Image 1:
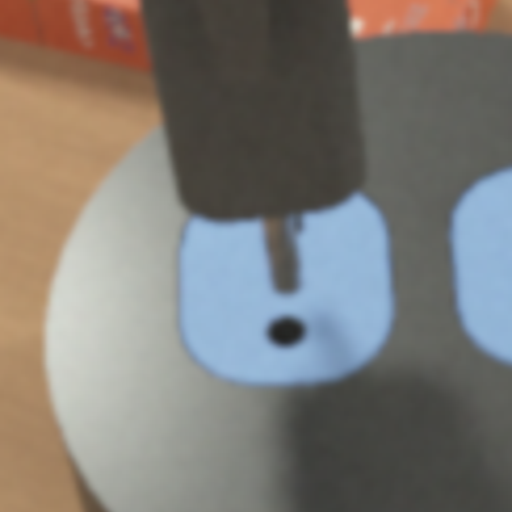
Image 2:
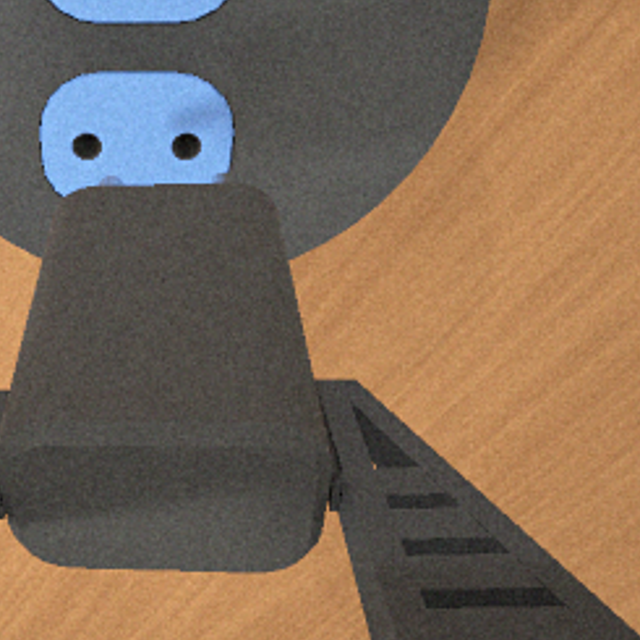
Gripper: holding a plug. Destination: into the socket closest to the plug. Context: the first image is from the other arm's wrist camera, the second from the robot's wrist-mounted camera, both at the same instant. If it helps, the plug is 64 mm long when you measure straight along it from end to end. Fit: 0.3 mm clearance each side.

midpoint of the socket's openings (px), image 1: (284, 277)
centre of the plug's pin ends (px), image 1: (282, 232)
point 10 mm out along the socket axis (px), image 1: (279, 230)
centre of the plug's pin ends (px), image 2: (166, 183)
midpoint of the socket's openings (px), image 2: (136, 146)
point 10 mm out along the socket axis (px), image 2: (136, 171)
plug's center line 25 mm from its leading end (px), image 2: (165, 272)
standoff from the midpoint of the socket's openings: 15.6 mm
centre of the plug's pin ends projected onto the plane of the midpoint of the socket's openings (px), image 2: (163, 143)
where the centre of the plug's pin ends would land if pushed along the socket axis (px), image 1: (290, 306)
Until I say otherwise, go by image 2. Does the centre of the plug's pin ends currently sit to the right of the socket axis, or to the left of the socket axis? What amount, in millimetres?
5.1 mm right
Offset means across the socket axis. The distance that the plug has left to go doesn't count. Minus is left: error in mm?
5.1 mm
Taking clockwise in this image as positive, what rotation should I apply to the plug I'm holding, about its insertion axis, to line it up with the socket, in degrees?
+3°
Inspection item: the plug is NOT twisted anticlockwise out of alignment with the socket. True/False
False
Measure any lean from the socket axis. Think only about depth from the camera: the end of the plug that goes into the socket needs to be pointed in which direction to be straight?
Away from the camera
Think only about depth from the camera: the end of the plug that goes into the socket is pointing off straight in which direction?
Toward the camera
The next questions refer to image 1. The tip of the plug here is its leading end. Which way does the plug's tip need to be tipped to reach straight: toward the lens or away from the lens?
Away from the lens, by 3°.
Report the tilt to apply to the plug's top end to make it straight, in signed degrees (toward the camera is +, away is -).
+3°
